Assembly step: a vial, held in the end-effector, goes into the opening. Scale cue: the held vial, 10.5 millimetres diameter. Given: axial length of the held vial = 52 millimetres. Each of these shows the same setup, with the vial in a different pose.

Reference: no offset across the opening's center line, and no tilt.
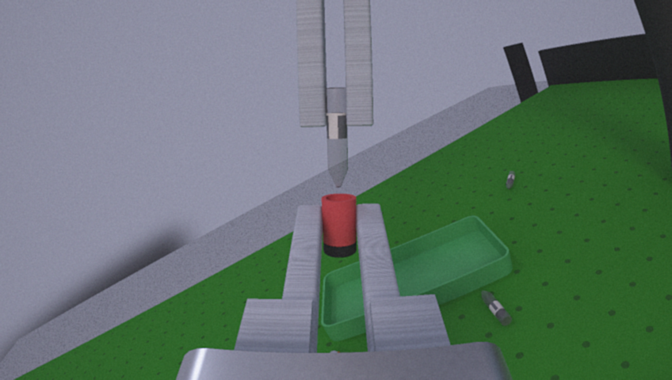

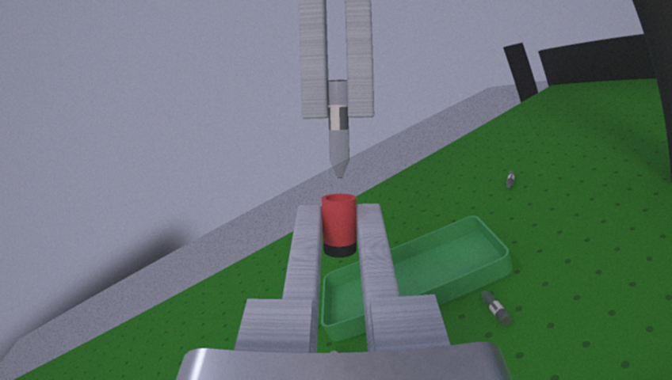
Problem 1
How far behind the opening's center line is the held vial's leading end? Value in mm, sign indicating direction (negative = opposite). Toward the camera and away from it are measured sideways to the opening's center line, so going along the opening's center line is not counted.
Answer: 4
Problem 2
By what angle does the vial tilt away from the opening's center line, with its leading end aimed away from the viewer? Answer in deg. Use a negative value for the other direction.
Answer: -1
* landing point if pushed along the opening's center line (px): [340, 195]
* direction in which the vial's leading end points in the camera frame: [0.03, 0.97, 0.22]

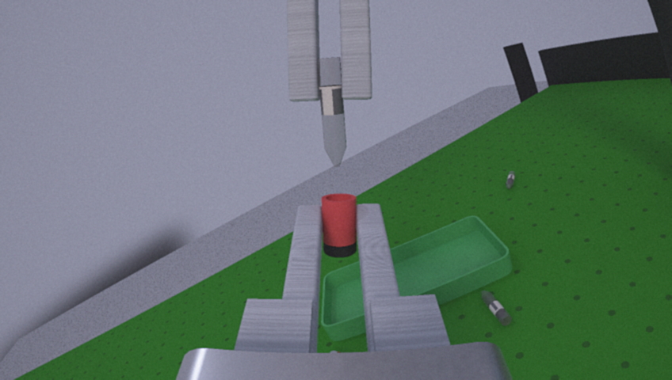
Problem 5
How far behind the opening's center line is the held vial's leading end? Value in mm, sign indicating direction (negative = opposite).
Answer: -14
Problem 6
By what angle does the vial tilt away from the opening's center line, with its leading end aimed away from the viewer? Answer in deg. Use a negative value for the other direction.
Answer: 7
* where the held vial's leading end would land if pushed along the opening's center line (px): [337, 204]
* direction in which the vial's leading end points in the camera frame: [0.08, 0.93, 0.36]

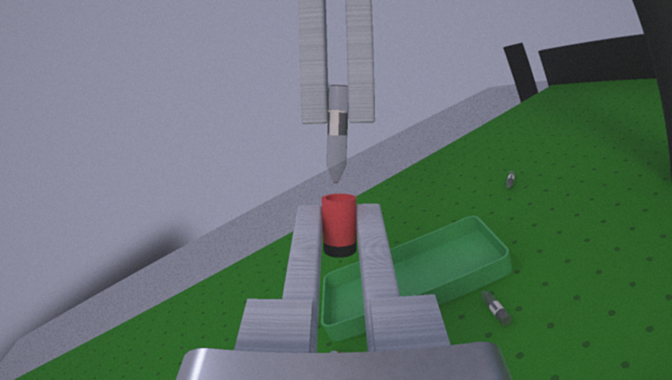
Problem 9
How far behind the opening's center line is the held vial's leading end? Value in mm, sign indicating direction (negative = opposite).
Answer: 3
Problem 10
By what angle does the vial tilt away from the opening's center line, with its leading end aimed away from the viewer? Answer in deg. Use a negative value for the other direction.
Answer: 0
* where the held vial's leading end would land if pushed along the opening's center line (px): [336, 196]
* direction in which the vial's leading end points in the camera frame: [-0.03, 0.97, 0.23]
